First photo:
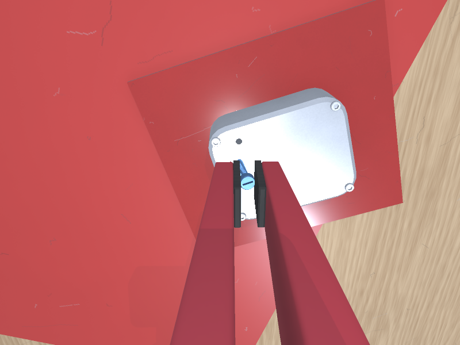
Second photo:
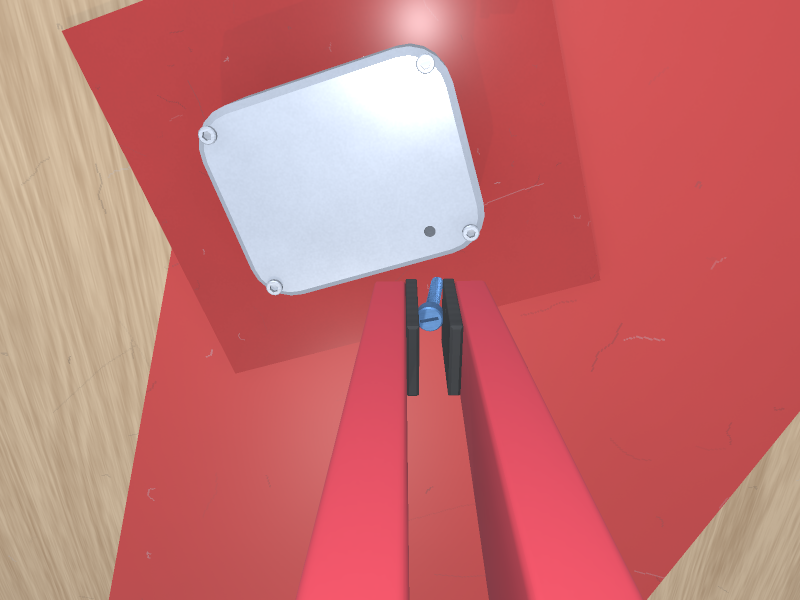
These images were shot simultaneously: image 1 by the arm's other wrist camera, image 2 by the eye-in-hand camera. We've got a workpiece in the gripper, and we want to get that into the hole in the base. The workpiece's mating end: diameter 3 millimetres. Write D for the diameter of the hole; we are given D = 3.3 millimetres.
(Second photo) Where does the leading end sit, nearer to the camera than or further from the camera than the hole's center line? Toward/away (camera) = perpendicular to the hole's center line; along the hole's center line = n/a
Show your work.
The second photo: leading end at [437, 282], hole at [429, 231]
The first photo: leading end at [239, 162], hole at [238, 141]
Let g be the gap along the axis, d the offset away from the second photo's camera, and s the offset to the right in the second photo
s ≈ 1.1 mm
In the second photo it looks 12.0 mm out along the axis: 0.33 g + 0.95 d - 0.01 s = 12.0
In the first photo it looks 8.4 mm out along the axis: 0.35 g - 0.94 d - 0.05 s = 8.4
Solving: g = 30.1 mm, d = 2.2 mm
Final answer: further
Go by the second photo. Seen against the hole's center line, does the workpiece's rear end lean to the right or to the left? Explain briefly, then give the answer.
Leading end at [437, 282]
10 mm back along its center line: [433, 300]
If it were straight, that would be at [438, 300]
The difference has a component of 5.2 px to the left
At about 4.53 px/mm, that's 5.2 / 4.53 = 1.1 mm
Its rear end leans asin(1.1 / 10) = 6° that way, so its leading end points to the right
Final answer: left
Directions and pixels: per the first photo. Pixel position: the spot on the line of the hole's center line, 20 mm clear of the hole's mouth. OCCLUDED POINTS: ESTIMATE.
[241, 157]
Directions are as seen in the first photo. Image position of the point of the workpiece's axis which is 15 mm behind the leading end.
[245, 178]
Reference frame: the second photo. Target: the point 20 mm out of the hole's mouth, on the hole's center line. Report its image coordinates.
[431, 257]
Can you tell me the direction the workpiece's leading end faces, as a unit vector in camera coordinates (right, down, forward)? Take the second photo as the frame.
[0.15, -0.44, 0.89]
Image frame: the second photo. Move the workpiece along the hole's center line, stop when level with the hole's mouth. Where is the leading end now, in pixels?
[434, 238]
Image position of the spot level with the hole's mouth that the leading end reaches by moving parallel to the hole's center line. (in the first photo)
[236, 137]
